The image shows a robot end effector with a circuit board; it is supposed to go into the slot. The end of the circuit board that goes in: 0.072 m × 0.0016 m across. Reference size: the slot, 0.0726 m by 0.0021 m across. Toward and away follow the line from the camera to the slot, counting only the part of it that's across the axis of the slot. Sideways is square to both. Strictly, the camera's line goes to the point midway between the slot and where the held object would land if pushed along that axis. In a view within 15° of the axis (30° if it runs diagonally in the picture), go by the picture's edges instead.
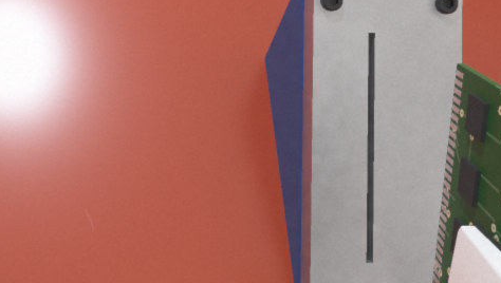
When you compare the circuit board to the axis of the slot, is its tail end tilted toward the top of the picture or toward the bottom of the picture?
down
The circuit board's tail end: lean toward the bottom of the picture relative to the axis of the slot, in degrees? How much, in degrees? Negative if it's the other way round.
15
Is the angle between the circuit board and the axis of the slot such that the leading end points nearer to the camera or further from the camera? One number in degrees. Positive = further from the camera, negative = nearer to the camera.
3
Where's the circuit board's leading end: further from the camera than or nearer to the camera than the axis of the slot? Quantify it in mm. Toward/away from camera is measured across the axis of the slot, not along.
nearer, 1.6 mm
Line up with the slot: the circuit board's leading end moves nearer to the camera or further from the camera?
further
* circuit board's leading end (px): [443, 212]
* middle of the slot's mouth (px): [370, 147]
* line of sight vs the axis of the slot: 24°
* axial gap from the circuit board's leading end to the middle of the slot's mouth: 52.2 mm
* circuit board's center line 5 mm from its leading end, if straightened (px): [455, 218]
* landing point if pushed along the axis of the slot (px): [355, 171]
